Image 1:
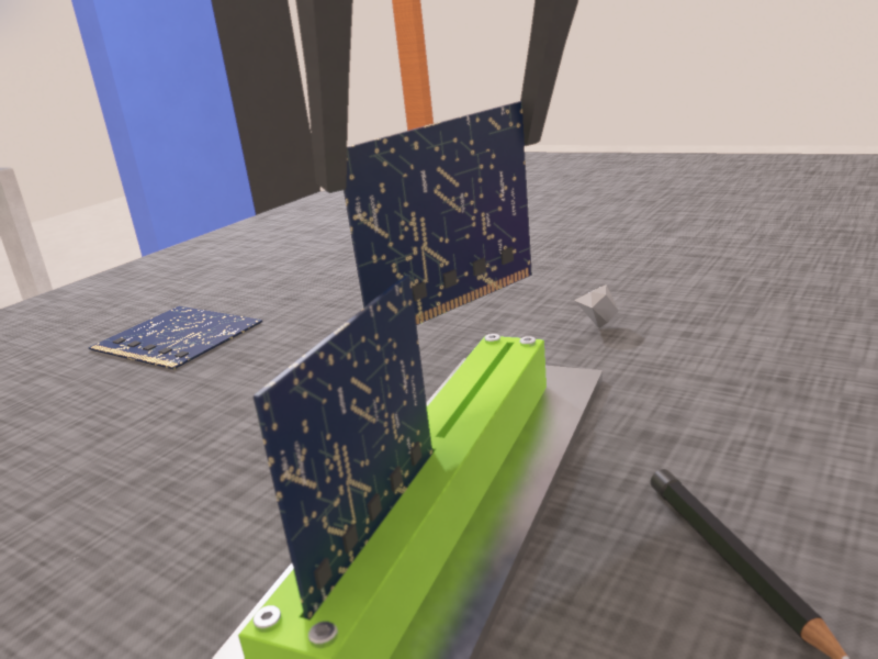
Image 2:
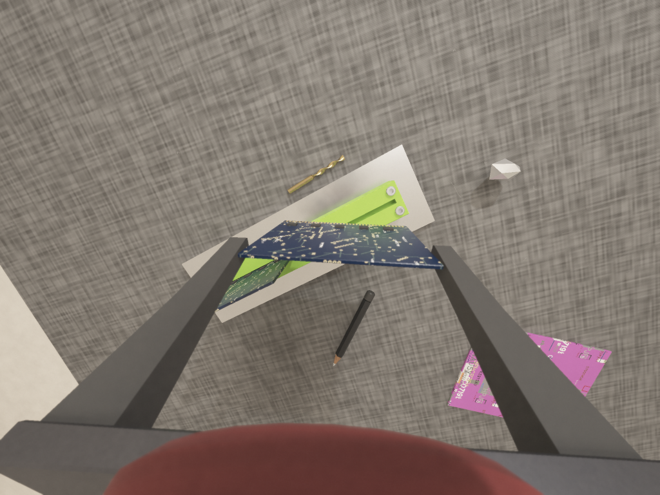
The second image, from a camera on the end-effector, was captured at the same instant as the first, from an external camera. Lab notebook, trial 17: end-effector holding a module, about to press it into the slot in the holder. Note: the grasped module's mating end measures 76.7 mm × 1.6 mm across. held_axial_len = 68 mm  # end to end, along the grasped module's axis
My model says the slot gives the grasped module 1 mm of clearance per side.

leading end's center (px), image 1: [456, 307]
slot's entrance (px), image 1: [479, 384]
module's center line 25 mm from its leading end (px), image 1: [449, 244]
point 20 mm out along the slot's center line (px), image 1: [474, 337]
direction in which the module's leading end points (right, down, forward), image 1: [0.11, 0.89, 0.44]
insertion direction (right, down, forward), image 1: [0.11, 0.92, 0.39]
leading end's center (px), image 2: [344, 224]
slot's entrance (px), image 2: [348, 224]
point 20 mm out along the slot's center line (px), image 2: [348, 229]
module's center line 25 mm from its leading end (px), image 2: [342, 233]
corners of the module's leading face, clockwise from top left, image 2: [287, 220], [403, 225], [403, 228], [287, 222]
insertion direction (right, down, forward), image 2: [0.05, -0.25, 0.97]
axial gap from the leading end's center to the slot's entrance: 31.7 mm
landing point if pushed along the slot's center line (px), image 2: [344, 217]
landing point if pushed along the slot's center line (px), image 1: [464, 382]
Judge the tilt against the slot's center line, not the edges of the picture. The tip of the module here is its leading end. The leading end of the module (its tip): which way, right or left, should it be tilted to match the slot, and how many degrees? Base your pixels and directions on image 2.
Left, 2°
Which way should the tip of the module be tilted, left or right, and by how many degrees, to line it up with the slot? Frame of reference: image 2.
Left, 2 degrees
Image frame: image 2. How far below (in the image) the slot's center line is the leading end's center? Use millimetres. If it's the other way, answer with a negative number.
-5.7
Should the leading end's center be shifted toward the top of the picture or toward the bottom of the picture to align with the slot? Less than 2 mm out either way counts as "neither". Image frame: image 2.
down
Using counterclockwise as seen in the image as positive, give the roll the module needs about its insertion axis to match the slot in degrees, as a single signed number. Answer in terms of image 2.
30
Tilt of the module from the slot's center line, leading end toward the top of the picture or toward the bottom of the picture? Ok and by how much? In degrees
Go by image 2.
2° up
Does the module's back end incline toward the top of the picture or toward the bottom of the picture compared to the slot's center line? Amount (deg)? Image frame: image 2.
2° down
